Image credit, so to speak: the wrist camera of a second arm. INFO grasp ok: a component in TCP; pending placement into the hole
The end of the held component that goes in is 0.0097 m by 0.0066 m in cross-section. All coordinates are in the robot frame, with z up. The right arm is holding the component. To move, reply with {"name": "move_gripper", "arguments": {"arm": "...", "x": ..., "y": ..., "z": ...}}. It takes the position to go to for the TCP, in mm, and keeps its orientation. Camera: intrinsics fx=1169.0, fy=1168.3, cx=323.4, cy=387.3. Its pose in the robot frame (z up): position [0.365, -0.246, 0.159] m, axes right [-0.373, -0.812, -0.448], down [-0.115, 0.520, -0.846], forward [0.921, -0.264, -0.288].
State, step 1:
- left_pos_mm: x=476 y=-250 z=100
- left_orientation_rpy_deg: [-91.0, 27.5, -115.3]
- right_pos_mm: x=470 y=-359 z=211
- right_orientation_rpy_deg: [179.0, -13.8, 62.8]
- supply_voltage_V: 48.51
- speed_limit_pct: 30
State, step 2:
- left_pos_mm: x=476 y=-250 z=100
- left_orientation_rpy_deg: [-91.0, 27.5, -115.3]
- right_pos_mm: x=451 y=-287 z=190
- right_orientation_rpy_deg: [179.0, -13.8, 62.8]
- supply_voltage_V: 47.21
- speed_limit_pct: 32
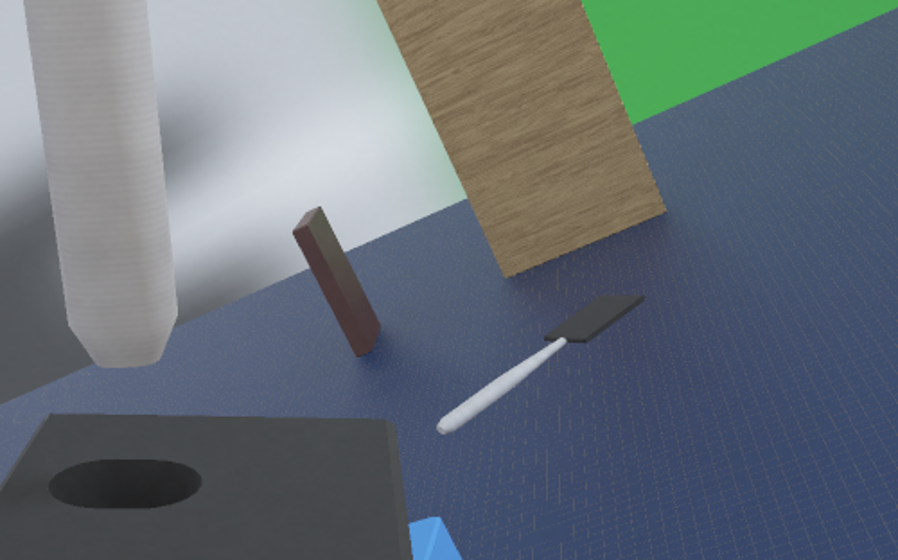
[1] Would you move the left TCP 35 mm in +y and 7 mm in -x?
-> {"name": "move_gripper", "arguments": {"arm": "left", "x": 469, "y": -215, "z": 100}}
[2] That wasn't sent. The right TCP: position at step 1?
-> x=470 y=-359 z=211
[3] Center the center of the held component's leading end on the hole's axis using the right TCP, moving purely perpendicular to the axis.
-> {"name": "move_gripper", "arguments": {"arm": "right", "x": 454, "y": -287, "z": 191}}
